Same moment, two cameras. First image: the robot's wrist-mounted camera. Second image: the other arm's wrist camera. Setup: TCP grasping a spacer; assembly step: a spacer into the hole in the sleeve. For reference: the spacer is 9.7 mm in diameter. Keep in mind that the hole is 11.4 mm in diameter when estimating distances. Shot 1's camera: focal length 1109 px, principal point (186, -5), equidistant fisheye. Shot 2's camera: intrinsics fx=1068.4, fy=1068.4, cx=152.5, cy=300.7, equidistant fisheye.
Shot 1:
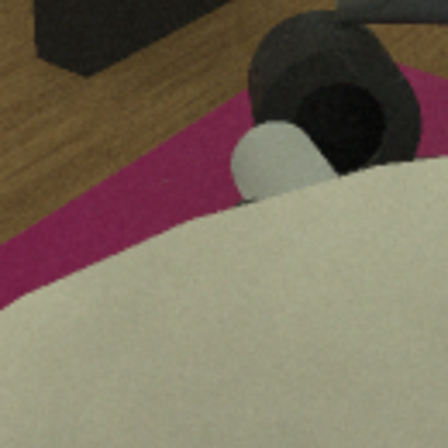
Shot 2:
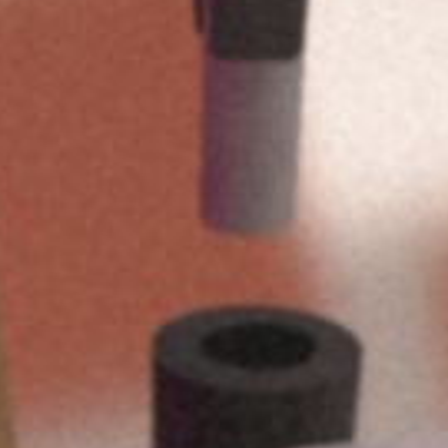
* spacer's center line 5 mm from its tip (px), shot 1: (283, 178)

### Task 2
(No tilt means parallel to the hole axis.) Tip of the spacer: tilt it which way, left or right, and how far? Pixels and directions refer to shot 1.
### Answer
8° to the right

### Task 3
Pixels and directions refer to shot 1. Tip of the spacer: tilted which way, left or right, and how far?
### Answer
8° to the left
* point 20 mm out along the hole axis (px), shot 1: (362, 188)
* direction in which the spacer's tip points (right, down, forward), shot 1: [-0.14, -0.20, 0.97]

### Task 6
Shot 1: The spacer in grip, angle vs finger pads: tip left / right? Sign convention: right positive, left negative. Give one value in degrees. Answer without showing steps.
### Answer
-9
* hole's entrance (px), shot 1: (339, 130)
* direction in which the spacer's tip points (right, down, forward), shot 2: [0.00, 0.87, 0.50]
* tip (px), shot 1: (273, 162)
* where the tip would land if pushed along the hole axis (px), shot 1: (268, 134)

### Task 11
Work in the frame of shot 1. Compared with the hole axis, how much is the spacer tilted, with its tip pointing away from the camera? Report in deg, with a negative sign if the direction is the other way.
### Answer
-3

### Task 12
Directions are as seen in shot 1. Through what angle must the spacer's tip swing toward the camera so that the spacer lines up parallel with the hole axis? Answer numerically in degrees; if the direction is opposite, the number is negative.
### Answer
-3
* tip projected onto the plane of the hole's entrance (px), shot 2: (243, 310)
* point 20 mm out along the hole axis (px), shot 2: (265, 139)
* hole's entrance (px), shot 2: (257, 343)
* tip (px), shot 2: (247, 216)

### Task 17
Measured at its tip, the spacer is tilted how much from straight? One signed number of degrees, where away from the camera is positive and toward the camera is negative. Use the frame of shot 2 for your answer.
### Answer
+9°

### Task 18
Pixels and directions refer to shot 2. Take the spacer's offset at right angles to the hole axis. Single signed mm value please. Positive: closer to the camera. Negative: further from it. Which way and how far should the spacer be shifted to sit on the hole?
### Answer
8.6
